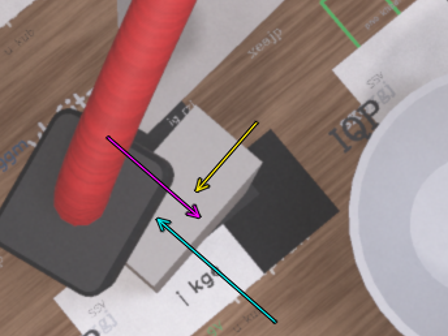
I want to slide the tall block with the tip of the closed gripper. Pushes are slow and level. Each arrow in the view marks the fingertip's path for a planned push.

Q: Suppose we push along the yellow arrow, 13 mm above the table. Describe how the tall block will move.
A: It slides along with almost no turn.
